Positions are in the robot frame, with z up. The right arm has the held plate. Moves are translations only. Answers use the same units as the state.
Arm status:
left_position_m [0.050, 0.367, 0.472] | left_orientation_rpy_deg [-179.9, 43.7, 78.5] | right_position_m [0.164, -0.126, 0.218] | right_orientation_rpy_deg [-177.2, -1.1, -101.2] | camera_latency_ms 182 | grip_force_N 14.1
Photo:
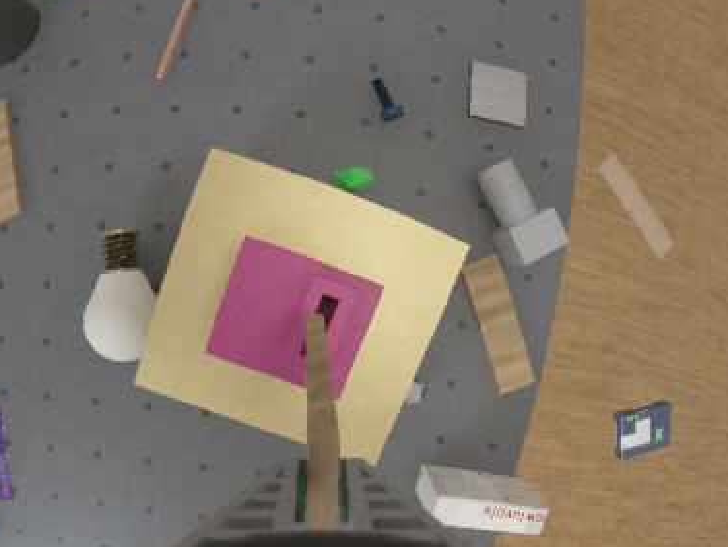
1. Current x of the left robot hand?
0.050 m
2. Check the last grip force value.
14.1 N
